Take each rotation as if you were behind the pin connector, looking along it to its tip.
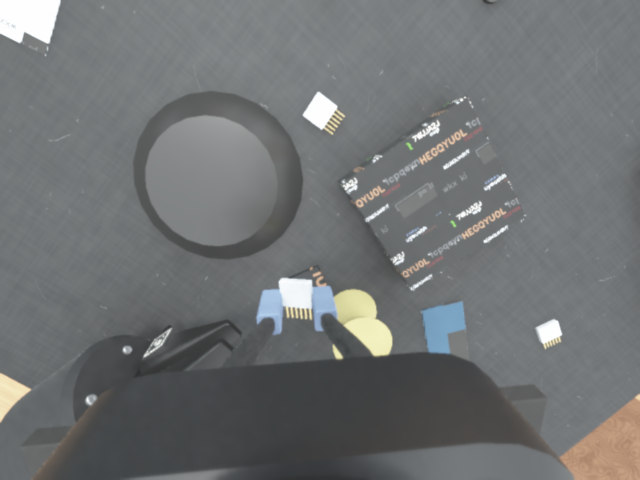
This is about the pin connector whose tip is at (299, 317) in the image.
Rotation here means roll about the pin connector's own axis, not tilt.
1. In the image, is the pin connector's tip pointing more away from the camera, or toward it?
Away
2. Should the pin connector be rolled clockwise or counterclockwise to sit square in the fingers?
Counterclockwise
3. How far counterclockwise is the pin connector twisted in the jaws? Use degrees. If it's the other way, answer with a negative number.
-21
